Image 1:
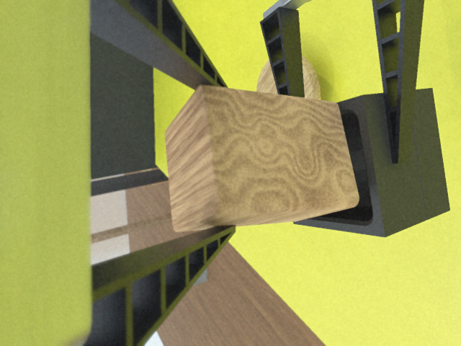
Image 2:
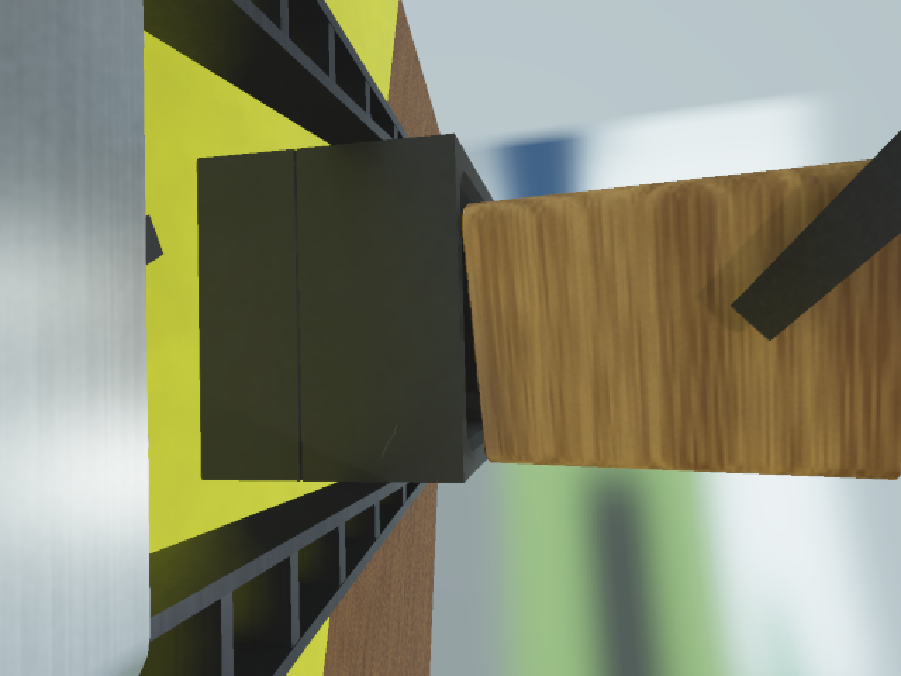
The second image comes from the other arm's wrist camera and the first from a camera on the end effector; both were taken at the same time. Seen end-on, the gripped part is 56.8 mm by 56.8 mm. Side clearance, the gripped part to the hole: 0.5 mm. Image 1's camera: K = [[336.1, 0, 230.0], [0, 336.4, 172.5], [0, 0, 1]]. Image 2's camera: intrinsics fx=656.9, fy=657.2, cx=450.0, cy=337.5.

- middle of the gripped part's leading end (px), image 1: (312, 166)
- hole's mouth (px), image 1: (322, 170)
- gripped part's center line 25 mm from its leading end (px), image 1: (276, 165)
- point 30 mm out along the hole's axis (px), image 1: (281, 179)
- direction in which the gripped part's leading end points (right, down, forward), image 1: [0.88, 0.00, 0.47]
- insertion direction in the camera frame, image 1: [0.86, -0.18, 0.47]
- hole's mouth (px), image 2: (485, 317)
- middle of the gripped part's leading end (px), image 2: (509, 317)
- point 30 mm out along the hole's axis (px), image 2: (605, 312)
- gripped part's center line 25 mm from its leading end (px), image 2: (612, 312)
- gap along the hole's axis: 6.7 mm
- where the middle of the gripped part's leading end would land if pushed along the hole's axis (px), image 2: (483, 318)
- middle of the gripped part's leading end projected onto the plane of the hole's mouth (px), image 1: (320, 164)
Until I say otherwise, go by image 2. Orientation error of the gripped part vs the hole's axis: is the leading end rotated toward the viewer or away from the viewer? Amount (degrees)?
10° away
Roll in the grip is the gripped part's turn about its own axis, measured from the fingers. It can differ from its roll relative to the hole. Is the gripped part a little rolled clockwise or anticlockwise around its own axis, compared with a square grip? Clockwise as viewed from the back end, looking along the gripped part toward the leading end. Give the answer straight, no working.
anticlockwise
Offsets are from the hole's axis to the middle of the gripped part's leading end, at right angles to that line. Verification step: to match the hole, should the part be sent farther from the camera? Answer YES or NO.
YES
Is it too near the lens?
Yes
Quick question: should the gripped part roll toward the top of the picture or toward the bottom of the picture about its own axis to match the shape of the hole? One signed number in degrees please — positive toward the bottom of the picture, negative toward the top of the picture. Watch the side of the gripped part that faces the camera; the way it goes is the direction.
-14
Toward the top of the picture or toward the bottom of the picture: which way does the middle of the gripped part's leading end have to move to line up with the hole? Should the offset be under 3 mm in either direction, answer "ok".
ok
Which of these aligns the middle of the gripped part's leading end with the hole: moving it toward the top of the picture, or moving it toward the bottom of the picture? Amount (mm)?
0.3 mm up
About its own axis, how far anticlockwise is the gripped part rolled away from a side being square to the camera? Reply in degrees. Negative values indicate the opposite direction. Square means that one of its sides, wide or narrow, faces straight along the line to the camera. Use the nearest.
10
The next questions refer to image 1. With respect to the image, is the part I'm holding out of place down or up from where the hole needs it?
up
